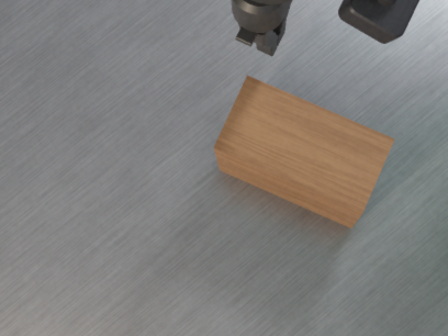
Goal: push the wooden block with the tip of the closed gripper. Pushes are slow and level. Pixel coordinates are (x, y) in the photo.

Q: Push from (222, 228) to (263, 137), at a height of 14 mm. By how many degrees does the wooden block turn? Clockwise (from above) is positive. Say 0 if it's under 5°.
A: 46

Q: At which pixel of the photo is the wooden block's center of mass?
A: (301, 155)

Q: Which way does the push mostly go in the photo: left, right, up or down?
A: up
